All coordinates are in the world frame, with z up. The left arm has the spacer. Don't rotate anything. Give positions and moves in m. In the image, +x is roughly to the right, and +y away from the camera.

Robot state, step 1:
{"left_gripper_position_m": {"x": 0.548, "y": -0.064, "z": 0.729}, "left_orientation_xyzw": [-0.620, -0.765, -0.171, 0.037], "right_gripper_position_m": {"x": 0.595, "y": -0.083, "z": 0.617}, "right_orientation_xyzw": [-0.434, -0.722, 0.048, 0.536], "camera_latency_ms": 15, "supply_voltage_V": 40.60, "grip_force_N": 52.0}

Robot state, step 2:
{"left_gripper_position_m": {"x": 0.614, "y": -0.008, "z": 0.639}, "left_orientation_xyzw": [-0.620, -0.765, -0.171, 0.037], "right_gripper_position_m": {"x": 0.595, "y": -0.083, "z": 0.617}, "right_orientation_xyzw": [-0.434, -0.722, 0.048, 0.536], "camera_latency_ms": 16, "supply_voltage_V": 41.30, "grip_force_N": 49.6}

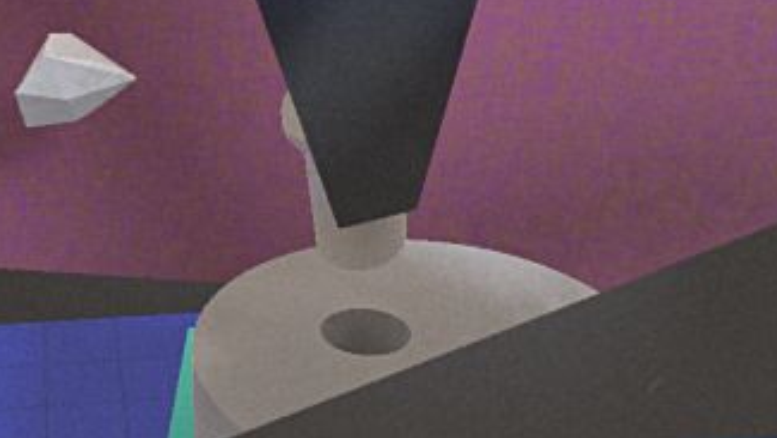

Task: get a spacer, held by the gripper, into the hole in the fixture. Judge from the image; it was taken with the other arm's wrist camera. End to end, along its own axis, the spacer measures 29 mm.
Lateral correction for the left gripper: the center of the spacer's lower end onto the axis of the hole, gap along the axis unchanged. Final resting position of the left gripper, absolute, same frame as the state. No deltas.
{"x": 0.616, "y": -0.010, "z": 0.639}
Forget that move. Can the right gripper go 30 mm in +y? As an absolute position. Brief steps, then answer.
Now at {"x": 0.595, "y": -0.083, "z": 0.617}
Move by {"x": 0.000, "y": 0.030, "z": 0.000}
x: 0.595 + 0.000 = 0.595
y: -0.083 + 0.030 = -0.053
z: 0.617 + 0.000 = 0.617
=> {"x": 0.595, "y": -0.053, "z": 0.617}
